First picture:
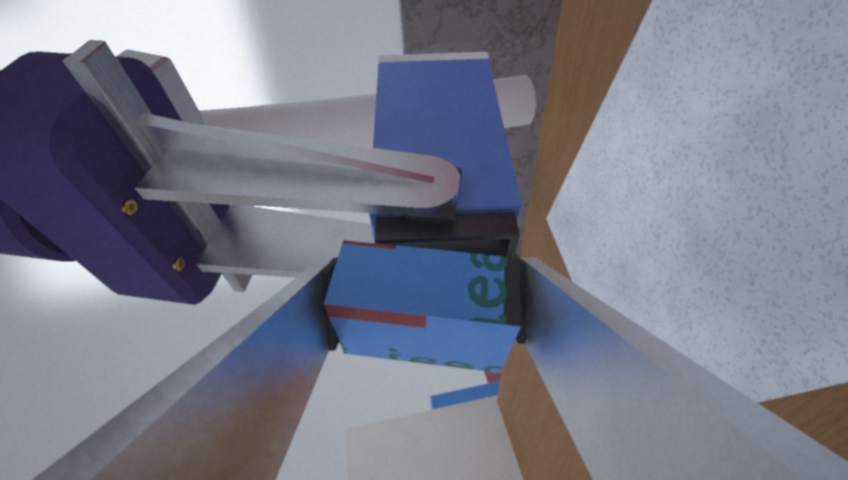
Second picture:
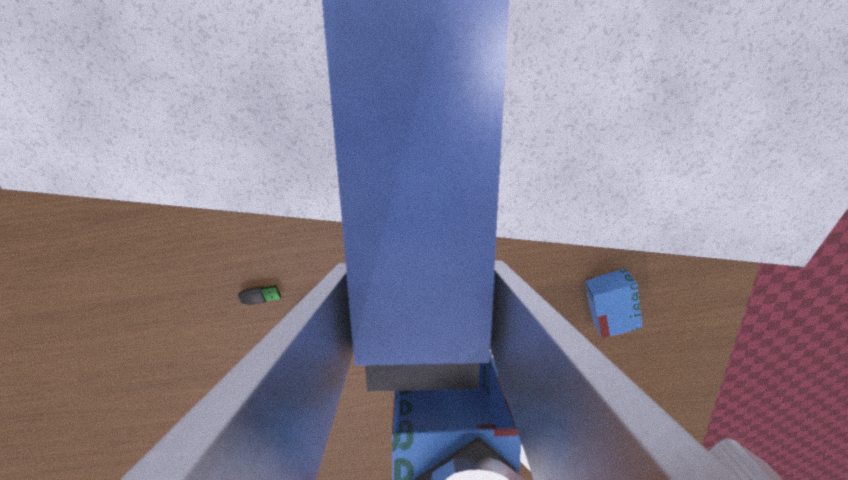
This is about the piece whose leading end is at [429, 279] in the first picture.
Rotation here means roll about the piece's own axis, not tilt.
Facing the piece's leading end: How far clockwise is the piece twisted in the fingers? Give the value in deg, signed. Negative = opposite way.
-1

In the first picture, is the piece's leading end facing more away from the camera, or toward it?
away
